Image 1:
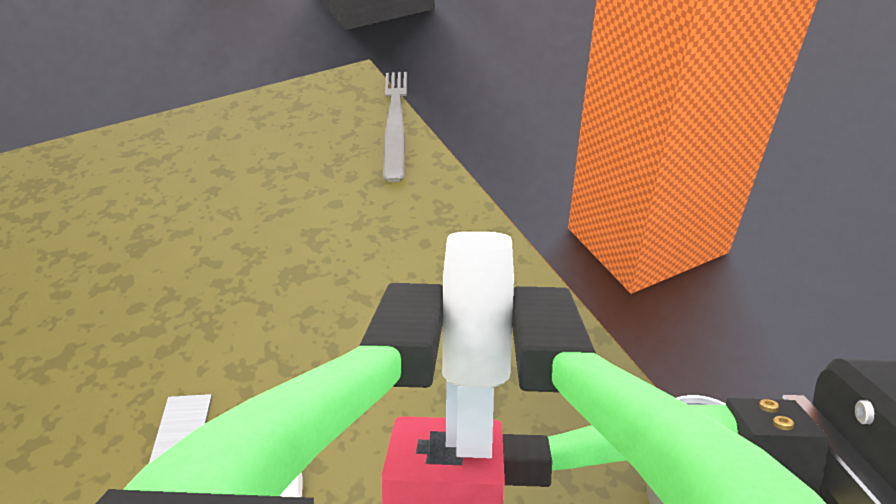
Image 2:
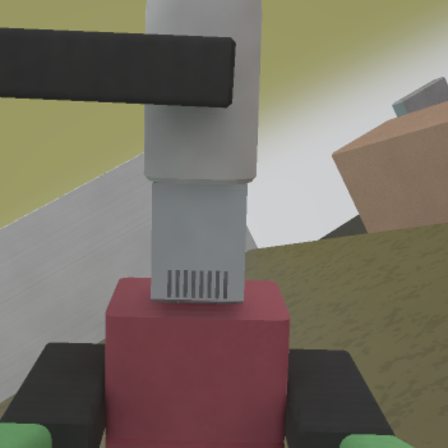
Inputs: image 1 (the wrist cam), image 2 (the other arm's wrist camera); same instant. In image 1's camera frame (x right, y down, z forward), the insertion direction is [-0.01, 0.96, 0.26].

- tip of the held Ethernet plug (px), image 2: [197, 295]
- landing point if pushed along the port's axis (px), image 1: [474, 448]
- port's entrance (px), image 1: [445, 447]
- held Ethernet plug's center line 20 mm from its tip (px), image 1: [476, 347]
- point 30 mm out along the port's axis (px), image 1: [447, 303]
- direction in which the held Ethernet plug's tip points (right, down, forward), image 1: [-0.01, 0.96, 0.26]

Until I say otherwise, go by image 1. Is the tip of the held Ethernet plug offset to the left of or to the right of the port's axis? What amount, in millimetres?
right, 6 mm

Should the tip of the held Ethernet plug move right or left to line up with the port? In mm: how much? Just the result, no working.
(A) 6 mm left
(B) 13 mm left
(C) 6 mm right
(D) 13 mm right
A
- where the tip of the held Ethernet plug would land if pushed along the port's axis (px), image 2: [196, 307]

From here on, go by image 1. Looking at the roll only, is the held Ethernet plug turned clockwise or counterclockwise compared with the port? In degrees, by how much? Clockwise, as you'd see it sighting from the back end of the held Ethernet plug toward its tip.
0.0°
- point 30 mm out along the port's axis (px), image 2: [202, 68]
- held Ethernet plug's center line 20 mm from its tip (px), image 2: [200, 138]
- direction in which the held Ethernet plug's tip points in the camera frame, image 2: [-0.01, 0.98, 0.21]
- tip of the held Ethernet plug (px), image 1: [474, 441]
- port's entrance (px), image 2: [197, 296]

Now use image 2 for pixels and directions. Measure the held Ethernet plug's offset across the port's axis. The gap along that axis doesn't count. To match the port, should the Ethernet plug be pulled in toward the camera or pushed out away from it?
Pushed out

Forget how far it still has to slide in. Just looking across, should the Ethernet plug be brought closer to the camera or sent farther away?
farther away
